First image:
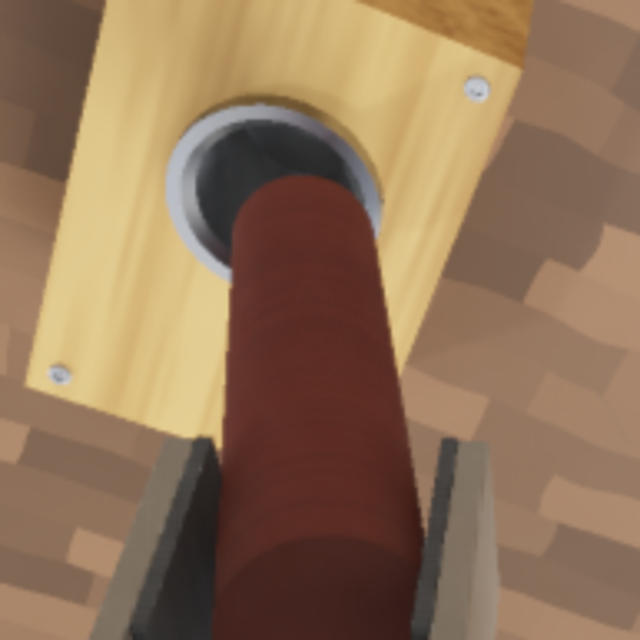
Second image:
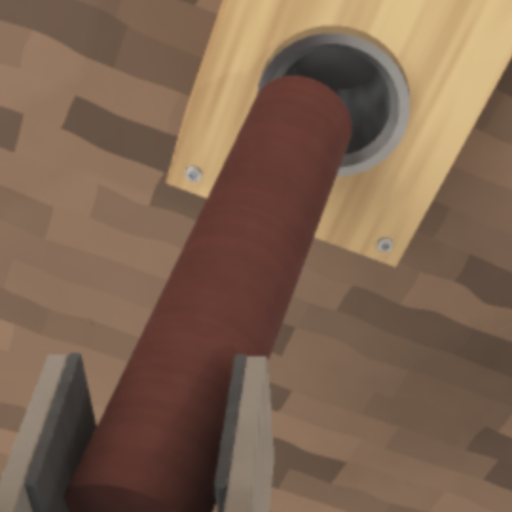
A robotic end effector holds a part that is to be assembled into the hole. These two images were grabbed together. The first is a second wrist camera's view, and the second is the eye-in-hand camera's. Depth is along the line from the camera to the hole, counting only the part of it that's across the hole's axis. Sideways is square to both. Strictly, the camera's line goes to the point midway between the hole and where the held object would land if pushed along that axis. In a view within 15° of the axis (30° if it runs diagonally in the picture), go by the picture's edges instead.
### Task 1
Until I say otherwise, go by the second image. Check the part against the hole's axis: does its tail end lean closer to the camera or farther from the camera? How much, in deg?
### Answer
9.1 degrees farther

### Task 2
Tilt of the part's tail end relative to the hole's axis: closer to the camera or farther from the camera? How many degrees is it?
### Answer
9.1 degrees farther

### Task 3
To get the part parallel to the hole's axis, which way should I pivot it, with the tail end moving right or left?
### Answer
right

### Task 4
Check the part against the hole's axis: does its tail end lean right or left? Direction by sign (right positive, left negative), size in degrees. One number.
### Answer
-11.0

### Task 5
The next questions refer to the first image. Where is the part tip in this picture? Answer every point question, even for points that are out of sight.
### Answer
[304, 243]

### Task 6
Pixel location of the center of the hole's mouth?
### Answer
[273, 205]

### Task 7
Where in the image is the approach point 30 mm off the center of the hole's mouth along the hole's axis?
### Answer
[235, 303]

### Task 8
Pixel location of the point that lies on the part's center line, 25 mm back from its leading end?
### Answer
[308, 305]

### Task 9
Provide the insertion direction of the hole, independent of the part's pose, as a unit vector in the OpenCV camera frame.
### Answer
[0.01, -0.64, 0.77]

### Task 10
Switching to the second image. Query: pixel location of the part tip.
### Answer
[302, 121]

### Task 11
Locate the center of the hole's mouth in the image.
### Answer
[333, 108]

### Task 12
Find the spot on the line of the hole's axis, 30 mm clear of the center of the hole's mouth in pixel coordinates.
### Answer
[329, 177]

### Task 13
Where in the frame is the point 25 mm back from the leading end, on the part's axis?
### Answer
[271, 193]

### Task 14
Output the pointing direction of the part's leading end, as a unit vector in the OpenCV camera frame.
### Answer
[0.21, -0.76, 0.61]

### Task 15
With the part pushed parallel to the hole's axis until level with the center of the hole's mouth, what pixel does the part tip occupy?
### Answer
[304, 101]

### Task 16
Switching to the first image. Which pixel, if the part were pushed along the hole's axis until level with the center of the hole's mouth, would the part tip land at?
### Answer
[314, 215]

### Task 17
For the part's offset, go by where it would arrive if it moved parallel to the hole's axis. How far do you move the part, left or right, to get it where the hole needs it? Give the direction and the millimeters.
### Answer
6.5 mm left

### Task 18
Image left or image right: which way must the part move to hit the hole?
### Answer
Image left

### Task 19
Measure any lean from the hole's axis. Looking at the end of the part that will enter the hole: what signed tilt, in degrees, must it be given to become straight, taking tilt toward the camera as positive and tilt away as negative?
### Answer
12.2°

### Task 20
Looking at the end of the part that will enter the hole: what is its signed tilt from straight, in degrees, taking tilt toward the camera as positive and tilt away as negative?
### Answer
-12.2°
